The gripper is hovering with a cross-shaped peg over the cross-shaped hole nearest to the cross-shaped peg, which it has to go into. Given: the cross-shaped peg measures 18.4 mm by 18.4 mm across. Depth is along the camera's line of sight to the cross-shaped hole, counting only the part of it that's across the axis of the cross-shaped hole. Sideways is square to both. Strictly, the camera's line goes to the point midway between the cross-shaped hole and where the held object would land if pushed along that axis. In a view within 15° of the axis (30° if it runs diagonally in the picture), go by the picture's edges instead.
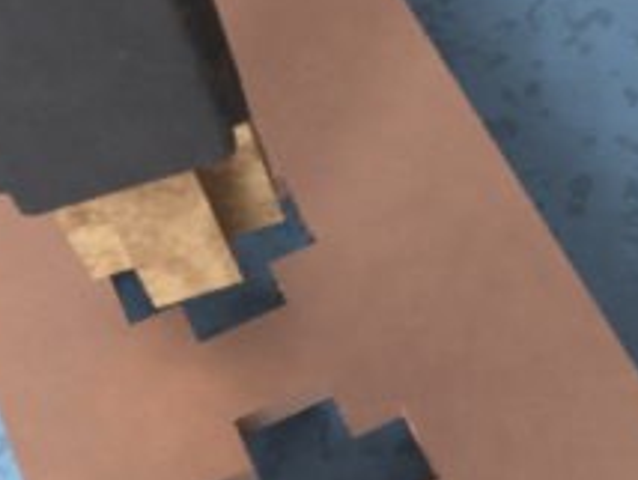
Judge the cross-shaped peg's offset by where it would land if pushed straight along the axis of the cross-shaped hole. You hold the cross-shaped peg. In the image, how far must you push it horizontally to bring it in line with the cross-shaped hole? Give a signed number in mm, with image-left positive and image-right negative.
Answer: -1 mm
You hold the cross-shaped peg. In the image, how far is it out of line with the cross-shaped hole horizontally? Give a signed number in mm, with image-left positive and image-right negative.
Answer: +1 mm
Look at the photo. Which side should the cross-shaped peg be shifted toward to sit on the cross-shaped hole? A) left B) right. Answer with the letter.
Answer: B
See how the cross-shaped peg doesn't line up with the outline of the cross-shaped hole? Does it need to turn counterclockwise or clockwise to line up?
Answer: counterclockwise
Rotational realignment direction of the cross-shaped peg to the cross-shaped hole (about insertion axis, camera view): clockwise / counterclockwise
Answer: counterclockwise
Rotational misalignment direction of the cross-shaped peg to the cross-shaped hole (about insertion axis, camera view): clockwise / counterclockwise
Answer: clockwise
